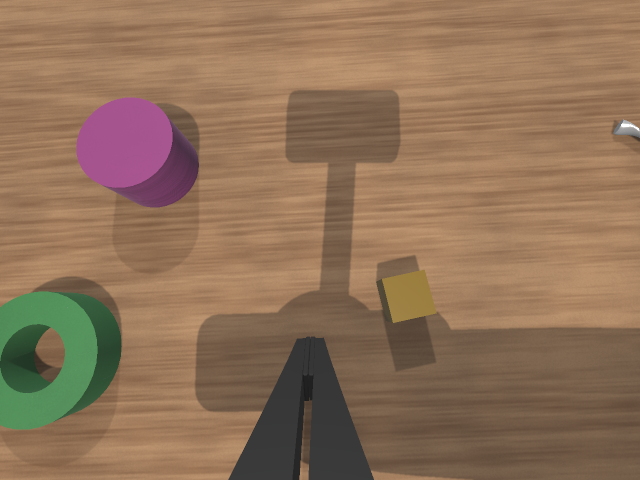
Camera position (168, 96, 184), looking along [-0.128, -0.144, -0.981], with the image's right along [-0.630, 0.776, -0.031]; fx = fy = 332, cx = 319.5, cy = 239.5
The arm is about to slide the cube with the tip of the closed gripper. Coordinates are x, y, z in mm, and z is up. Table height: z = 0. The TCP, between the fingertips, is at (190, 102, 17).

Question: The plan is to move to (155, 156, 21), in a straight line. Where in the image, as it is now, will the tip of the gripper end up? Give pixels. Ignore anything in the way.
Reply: (450, 365)

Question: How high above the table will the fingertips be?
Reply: 21 mm

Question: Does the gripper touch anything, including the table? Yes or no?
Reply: No
